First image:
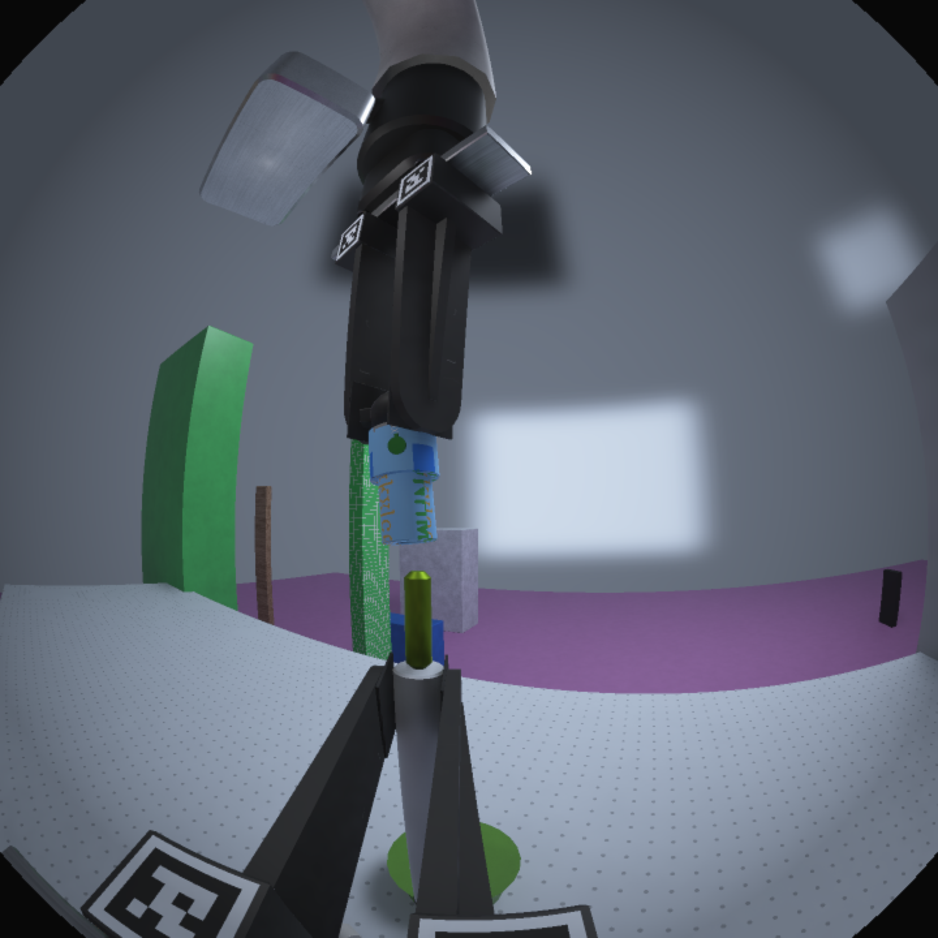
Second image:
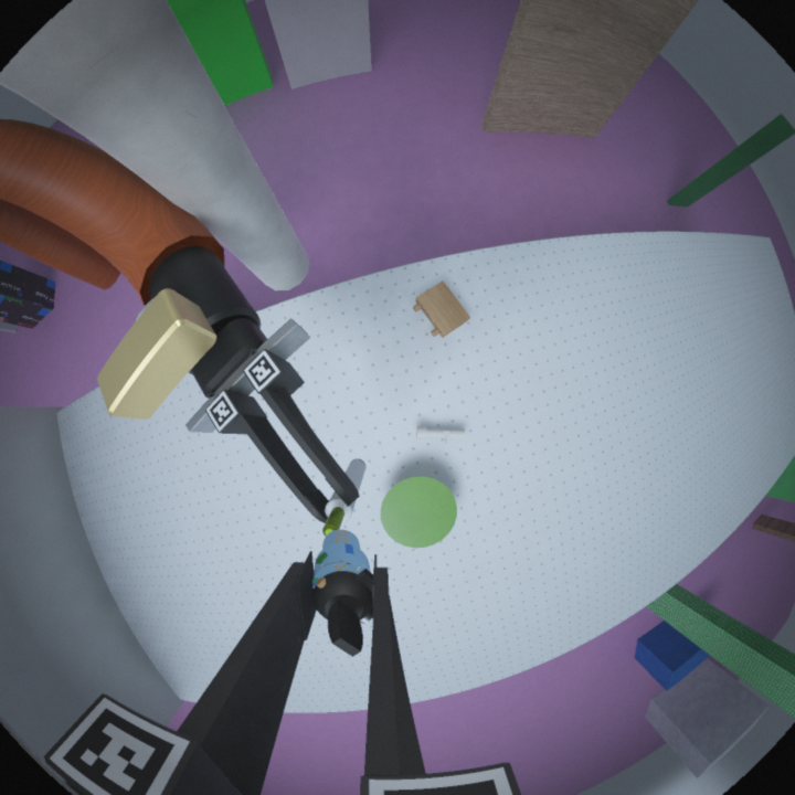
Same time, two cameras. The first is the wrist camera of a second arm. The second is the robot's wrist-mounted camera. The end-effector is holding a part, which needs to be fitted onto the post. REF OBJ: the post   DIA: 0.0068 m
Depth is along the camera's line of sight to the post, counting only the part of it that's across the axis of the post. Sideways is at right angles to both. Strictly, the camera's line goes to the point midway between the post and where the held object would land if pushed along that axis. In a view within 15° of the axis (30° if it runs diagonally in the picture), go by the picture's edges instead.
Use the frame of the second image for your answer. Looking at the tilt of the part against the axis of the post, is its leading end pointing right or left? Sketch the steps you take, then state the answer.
Leading end at [341, 545]
50 mm back along its center line: [345, 626]
If it were straight, that would be at [317, 625]
The difference has a component of 26.7 px right
At about 3.9 px/mm, that's 26.7 / 3.9 = 6.8 mm
Its back end leans asin(6.8 / 50) = 8° that way, so its leading end points left
=> Left

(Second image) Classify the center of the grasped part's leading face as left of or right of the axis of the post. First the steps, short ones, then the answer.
Leading end at [341, 545], post at [329, 532]
Gap along the axis ≈ 7.0 mm
Pushed straight on, it lands at [343, 538]
Its miss has a component of 14.9 px right
Scale that way ≈ 2.41 px/mm
Offset = 14.9 / 2.41 = 6.2 mm
=> Right
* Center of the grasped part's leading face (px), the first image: [409, 542]
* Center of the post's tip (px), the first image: [417, 571]
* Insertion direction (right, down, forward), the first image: [0.00, 0.99, -0.16]
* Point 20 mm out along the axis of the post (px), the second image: [320, 554]
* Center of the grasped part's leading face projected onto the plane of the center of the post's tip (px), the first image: [409, 568]

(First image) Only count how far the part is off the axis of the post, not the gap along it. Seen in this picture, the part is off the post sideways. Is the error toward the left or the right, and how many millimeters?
Toward the left, 2.0 mm
